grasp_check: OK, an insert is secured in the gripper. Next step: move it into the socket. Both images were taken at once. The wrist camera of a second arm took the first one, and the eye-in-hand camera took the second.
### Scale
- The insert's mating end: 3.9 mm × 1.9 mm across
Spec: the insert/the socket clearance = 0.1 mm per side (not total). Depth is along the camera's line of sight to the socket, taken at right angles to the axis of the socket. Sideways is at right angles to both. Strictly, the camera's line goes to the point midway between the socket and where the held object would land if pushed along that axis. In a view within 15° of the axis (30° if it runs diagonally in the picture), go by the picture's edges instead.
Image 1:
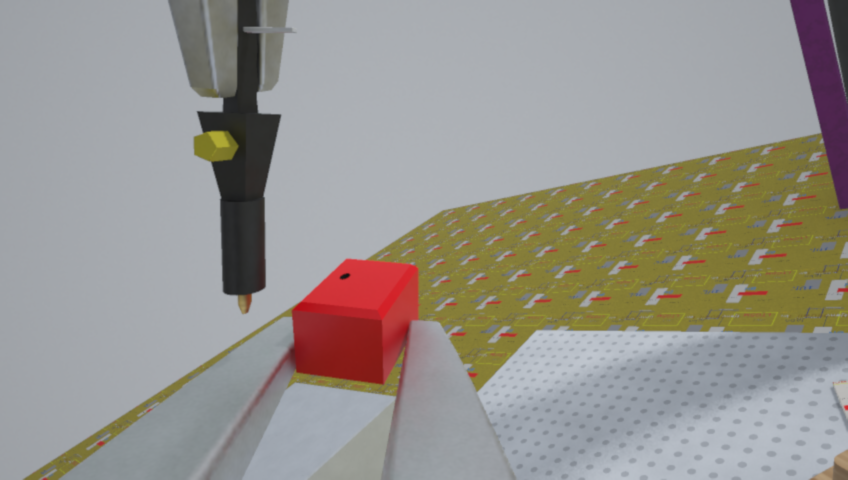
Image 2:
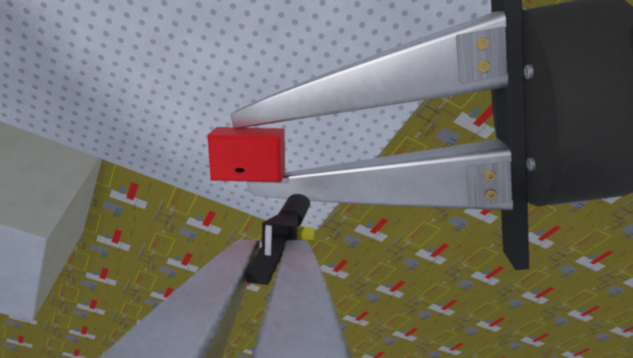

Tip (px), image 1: [245, 312]
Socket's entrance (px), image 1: [344, 276]
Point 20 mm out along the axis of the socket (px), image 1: [341, 190]
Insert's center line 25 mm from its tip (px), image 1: [242, 182]
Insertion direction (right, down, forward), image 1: [0.00, 0.95, 0.32]
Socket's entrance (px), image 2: [239, 170]
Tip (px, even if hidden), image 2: [301, 197]
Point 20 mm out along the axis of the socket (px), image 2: [227, 187]
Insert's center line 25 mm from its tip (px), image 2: [287, 222]
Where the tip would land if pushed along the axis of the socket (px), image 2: [301, 196]
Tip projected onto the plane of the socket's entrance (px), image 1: [245, 318]
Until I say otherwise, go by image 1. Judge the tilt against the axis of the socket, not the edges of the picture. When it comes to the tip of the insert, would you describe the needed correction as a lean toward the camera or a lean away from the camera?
Away
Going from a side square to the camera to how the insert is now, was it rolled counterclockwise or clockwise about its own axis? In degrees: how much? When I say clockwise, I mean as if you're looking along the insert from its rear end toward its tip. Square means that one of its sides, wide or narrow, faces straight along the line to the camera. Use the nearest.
33° clockwise
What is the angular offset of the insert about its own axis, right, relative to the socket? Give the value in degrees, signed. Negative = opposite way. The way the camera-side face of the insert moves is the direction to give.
-2
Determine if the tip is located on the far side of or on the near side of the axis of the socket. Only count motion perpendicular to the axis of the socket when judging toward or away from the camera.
Near side
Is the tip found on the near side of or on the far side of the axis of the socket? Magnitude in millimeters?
17.3 mm to the near side
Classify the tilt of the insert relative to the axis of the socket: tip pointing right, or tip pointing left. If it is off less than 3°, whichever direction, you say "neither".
Left
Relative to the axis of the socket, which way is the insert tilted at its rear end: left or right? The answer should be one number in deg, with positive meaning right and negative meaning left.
4
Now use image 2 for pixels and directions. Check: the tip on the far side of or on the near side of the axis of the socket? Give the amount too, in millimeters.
0.3 mm to the far side
